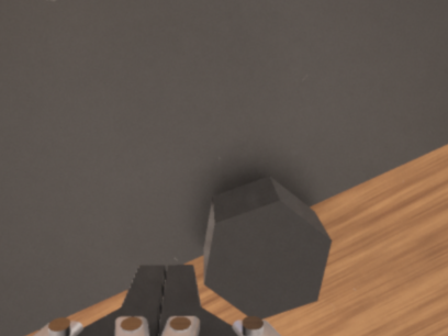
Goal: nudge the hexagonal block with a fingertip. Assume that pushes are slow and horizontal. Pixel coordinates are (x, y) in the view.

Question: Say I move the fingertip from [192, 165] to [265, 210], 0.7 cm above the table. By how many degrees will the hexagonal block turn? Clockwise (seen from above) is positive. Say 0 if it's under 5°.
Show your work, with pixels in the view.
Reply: In the view, it goes mostly right.
The center of mass is at [262, 246]. Projected to the push's height, it's at [259, 236].
The push's line passes above the center of mass.
Pushing right, above the center of mass, turns it clockwise.
Answer: 27
